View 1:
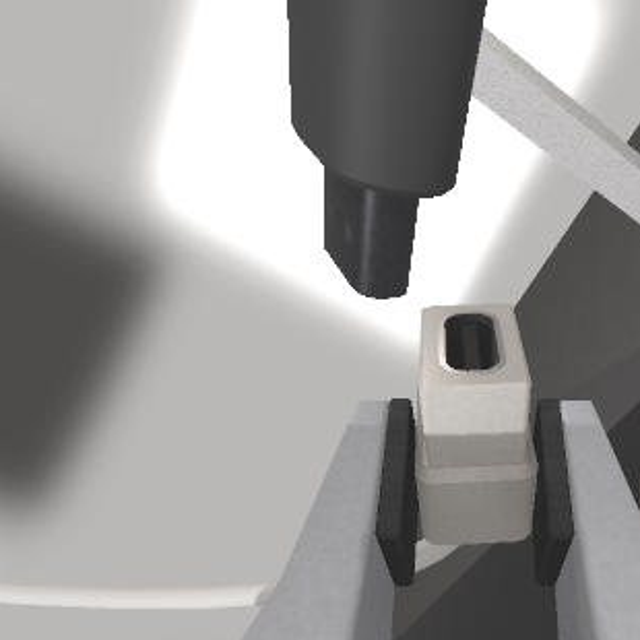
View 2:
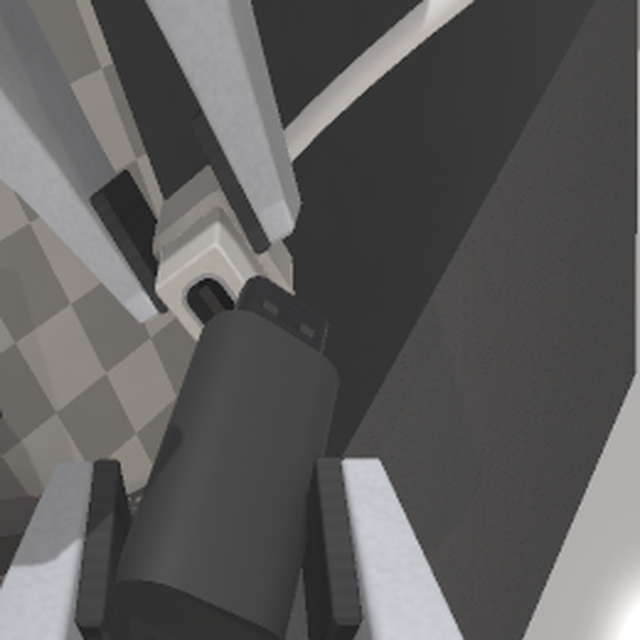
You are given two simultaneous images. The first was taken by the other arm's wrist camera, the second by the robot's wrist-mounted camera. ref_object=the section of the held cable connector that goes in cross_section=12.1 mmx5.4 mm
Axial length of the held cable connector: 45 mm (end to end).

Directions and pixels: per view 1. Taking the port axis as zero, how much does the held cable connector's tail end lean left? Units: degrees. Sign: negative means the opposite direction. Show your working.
Leading end at [364, 269]
10 mm back along its center line: [371, 151]
If it were straight, that would be at [343, 147]
The difference has a component of 27.9 px right
At about 12.09 px/mm, that's 27.9 / 12.09 = 2.3 mm
Its tail end leans asin(2.3 / 10) = 13° that way, so its leading end points left
So: -13
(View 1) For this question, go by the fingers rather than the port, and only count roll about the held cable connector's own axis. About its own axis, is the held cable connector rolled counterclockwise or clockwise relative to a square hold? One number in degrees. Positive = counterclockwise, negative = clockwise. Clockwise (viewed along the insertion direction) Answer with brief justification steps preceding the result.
Across its leading end, its midline runs from [337, 269] to [390, 269]
Square in the fingers, that would run from [344, 275] to [382, 263]
So it's rolled about 27° clockwise
So: -27
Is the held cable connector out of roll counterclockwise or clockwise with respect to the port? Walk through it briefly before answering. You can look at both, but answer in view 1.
Across its leading end, its midline runs from [337, 269] to [390, 269]
Matched to the port, that would run from [335, 264] to [392, 275]
So it's rolled about 25° counterclockwise
So: counterclockwise
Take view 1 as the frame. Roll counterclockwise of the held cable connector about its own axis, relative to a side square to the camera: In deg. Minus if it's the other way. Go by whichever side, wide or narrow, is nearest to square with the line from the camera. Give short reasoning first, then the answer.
Across its leading end, its midline runs from [337, 269] to [390, 269]
Square to the camera, that would run from [335, 264] to [392, 274]
So it's rolled about 22° counterclockwise
So: 22
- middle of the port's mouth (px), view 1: [470, 340]
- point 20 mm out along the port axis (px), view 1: [466, 115]
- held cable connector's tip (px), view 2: [284, 310]
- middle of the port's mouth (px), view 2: [222, 317]
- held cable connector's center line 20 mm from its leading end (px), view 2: [250, 428]
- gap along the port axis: 8.1 mm
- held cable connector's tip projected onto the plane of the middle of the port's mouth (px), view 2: [283, 276]
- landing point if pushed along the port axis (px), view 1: [377, 344]
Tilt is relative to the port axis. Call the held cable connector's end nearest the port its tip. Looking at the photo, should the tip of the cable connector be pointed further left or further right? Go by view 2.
It should be pointed further left.
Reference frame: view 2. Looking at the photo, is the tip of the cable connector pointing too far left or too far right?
It's pointing too far right.
